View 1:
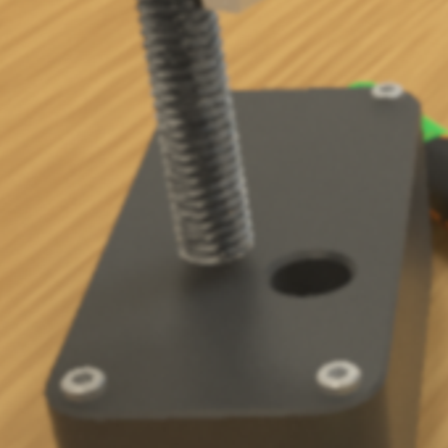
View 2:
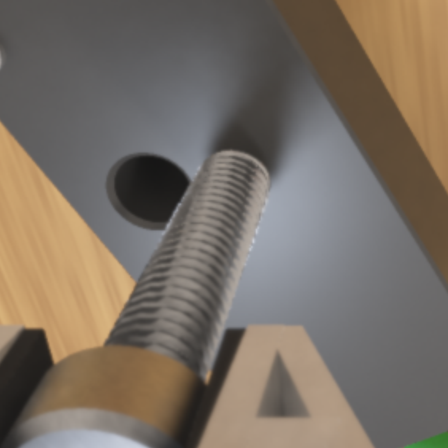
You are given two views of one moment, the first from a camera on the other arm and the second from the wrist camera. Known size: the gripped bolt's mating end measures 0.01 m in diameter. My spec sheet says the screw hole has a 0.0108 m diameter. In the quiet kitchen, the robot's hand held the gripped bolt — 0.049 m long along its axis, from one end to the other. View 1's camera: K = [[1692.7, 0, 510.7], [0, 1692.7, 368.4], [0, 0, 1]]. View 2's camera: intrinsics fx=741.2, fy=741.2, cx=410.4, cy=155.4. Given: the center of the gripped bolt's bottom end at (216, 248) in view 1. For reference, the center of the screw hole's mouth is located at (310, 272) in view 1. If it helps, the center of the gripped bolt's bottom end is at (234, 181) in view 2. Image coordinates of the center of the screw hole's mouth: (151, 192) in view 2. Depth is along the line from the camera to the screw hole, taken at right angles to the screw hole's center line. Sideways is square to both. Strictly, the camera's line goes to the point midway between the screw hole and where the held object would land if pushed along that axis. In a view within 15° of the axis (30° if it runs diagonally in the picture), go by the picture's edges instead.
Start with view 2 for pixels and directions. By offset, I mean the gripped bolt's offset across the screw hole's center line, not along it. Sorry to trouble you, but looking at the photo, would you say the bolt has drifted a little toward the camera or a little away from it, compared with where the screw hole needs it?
toward
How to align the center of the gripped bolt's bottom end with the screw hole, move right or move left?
left
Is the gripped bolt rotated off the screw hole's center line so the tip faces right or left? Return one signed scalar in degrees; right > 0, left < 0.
-0.9
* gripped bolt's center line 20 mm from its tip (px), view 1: (193, 109)
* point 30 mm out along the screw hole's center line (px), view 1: (285, 58)
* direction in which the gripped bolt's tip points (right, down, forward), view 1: [0.05, 0.84, 0.54]
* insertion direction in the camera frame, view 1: [0.03, 0.83, 0.55]
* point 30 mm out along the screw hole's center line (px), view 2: (53, 337)
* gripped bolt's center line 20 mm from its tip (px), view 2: (196, 269)
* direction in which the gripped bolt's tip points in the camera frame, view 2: [0.00, -0.45, 0.89]
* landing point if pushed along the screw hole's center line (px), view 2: (238, 173)
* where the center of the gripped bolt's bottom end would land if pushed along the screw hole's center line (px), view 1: (218, 263)
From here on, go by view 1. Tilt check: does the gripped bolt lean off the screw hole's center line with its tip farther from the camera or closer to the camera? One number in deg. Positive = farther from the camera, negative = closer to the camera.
-0.7
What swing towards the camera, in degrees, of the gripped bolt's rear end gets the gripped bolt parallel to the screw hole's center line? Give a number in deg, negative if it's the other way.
0.7
